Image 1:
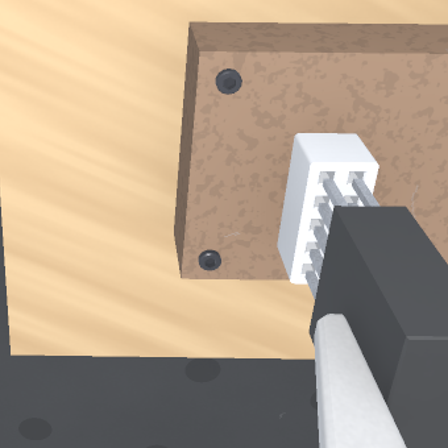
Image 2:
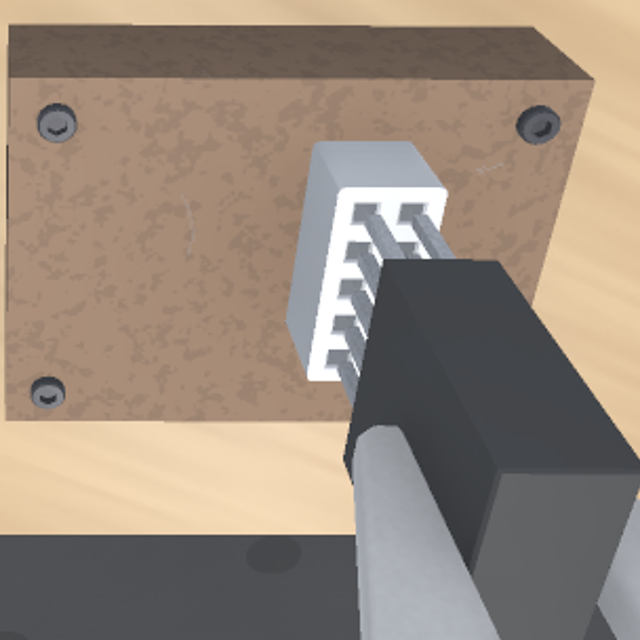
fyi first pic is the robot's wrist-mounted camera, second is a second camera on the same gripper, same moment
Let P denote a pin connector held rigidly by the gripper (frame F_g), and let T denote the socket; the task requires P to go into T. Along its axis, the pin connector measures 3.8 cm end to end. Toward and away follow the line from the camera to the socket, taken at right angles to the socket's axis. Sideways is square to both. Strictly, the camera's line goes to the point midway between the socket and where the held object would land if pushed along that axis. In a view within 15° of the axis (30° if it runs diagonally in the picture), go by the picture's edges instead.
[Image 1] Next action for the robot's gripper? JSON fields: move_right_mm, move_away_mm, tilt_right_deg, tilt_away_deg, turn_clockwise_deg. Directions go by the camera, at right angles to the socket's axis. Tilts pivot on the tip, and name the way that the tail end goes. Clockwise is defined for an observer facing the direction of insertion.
{"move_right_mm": 0.3, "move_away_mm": 0.2, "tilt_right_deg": 0, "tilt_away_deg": 0, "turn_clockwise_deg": 0}
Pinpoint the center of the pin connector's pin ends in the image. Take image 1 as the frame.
(332, 229)
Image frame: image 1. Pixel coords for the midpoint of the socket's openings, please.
(332, 226)
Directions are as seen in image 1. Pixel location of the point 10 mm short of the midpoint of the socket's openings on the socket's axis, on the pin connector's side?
(351, 263)
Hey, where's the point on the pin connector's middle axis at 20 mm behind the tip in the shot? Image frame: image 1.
(375, 311)
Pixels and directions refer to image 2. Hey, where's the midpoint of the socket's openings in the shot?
(374, 289)
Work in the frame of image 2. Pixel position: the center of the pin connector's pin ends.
(380, 296)
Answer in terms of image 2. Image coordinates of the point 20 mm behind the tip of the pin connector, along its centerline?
(448, 427)
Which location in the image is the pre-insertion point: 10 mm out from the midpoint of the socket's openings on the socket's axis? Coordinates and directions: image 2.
(405, 348)
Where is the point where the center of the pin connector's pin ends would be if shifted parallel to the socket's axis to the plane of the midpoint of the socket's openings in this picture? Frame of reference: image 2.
(377, 289)
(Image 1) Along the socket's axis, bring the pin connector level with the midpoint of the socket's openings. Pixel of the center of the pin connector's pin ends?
(330, 225)
